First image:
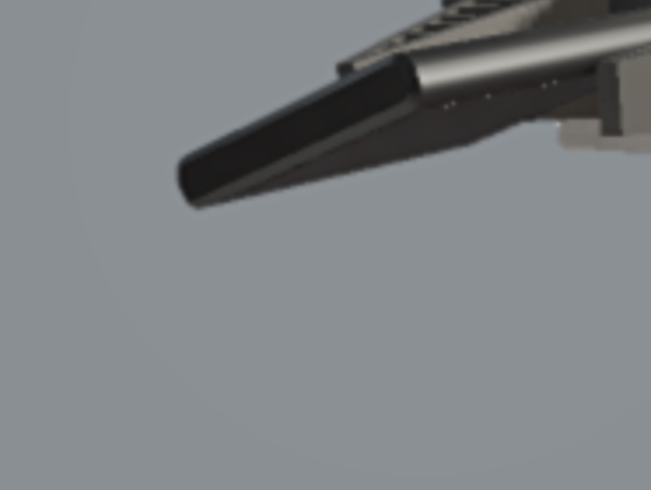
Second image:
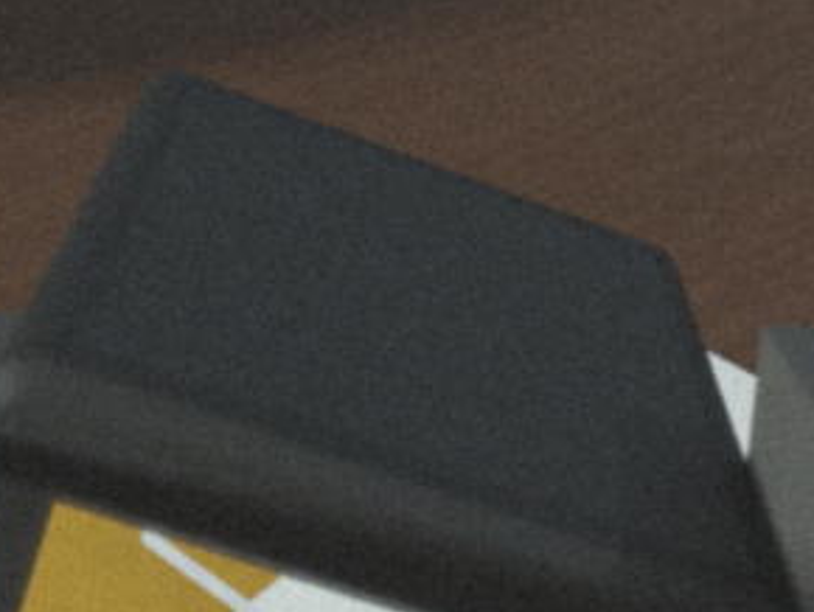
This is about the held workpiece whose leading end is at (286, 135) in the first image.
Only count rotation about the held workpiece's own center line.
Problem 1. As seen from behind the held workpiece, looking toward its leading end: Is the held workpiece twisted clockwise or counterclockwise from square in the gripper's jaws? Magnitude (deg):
clockwise, 20°
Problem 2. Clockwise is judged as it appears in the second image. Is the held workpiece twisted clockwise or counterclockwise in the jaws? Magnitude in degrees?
clockwise, 20°
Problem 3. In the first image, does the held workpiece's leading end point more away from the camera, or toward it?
toward
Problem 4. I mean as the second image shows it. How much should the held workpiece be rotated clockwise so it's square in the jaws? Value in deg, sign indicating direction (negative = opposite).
-20
